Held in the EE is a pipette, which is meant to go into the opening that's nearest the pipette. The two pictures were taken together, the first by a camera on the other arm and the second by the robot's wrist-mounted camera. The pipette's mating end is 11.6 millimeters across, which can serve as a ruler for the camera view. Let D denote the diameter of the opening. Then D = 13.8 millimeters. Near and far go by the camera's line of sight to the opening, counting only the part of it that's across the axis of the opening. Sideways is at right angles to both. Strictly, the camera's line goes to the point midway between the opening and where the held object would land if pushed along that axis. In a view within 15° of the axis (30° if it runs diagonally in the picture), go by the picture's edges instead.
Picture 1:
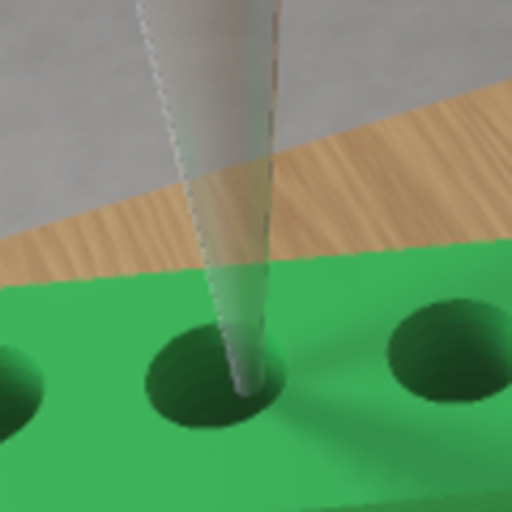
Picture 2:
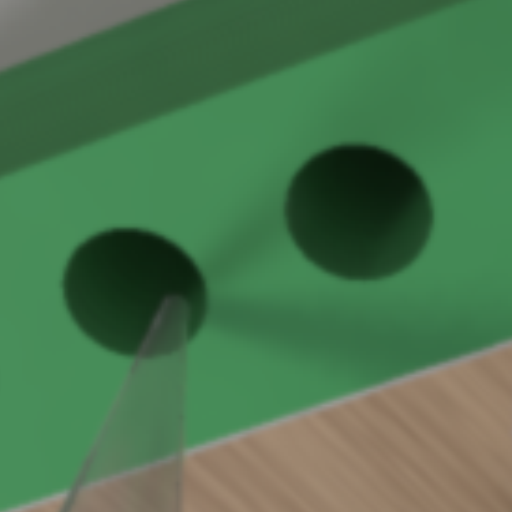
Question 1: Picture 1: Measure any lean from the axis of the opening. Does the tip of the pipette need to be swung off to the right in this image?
Yes.

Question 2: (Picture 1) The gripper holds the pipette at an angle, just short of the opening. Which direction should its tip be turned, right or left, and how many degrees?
Right, 5 degrees

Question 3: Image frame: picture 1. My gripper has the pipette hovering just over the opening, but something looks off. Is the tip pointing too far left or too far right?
Too far left.

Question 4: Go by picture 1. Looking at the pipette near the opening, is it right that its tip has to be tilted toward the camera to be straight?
Yes

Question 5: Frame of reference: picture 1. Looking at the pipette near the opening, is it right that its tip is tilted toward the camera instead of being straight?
No

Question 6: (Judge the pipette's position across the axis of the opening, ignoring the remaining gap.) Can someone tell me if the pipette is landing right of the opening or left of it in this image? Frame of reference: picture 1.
It's landing right of it.

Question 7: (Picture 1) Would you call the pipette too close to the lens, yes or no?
Yes
